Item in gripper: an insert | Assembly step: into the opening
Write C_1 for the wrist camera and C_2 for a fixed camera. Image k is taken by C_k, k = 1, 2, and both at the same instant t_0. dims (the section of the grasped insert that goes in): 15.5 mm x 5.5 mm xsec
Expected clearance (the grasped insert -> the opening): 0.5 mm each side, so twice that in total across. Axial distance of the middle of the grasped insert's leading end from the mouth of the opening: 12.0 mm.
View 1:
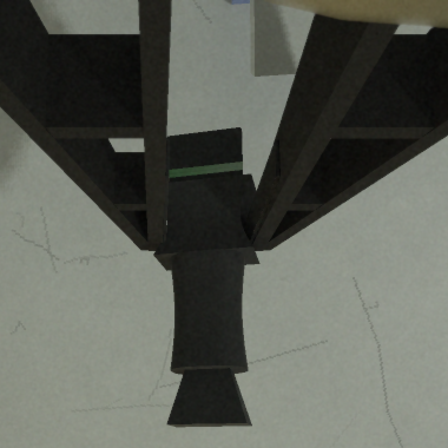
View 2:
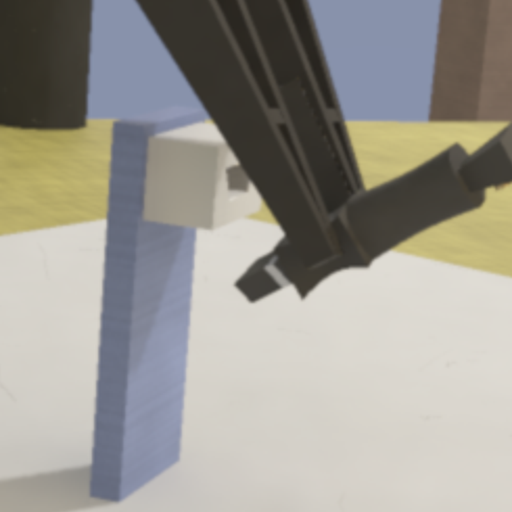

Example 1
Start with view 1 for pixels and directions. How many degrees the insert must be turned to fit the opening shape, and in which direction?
9° clockwise

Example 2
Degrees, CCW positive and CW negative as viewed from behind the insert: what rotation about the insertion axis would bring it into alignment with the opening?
-9°
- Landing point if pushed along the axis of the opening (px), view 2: [192, 274]
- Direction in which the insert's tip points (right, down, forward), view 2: [-0.84, 0.40, 0.36]
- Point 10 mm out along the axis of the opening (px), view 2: [286, 186]

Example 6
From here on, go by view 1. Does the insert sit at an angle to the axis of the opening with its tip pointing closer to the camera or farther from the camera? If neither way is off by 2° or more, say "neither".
Farther

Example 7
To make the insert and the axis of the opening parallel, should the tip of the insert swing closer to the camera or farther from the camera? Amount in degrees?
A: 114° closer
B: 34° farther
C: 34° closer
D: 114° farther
C
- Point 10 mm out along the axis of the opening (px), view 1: [330, 129]

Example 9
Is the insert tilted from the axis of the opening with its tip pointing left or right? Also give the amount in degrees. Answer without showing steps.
1° left
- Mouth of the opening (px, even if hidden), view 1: [332, 69]
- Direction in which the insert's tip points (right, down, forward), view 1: [0.00, -0.98, 0.19]
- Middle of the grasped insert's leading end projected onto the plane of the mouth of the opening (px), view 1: [203, 74]
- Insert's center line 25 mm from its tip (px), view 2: [360, 228]
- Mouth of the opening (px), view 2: [240, 179]
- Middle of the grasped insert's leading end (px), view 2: [250, 284]

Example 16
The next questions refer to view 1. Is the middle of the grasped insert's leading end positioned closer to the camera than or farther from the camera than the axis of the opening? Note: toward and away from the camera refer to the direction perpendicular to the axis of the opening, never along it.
Farther

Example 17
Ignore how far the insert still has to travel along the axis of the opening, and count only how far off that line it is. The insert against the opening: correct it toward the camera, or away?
toward the camera

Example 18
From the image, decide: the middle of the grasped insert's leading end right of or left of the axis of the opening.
Left
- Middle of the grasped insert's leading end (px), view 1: [205, 137]

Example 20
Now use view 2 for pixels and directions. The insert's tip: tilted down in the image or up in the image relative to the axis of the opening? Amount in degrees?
33° down

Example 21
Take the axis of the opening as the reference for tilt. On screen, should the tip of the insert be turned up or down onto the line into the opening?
up

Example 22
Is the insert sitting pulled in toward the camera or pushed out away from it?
Pulled in toward the camera, 19.1 mm.

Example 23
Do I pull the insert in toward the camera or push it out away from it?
Push it out away from the camera, 19.1 mm.
